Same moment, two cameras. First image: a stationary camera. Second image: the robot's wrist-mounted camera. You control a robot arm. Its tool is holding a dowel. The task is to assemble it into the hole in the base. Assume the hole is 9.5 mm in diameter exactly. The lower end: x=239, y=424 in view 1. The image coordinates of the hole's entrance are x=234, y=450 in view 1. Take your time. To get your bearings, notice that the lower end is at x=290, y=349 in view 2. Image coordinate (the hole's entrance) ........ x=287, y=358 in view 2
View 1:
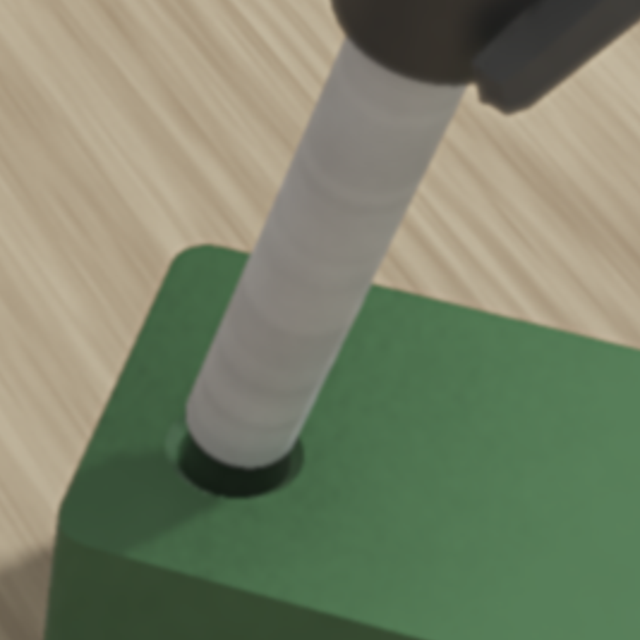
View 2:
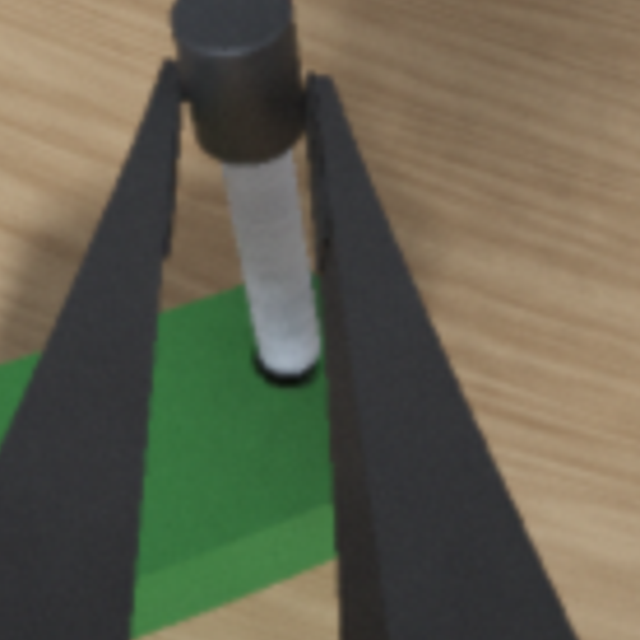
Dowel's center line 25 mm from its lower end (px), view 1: x=320, y=247
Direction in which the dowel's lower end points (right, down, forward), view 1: [-0.07, 0.49, 0.87]
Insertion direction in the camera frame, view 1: [0.04, 0.67, 0.75]
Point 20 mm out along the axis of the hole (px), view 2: x=306, y=293
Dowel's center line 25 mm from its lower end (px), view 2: x=273, y=256
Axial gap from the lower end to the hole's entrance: 3.0 mm
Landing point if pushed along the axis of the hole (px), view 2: x=287, y=359
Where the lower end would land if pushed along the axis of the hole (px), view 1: x=235, y=450
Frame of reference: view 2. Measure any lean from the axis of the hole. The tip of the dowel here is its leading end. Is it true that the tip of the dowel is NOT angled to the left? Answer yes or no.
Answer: yes
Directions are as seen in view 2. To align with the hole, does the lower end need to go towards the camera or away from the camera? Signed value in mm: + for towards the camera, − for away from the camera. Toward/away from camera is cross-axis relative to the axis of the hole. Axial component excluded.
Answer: 0.0
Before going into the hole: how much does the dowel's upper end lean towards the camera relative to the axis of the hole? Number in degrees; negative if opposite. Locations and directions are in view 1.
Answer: 10
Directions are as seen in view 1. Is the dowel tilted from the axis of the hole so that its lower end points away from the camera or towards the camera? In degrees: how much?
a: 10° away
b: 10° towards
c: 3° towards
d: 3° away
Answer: a
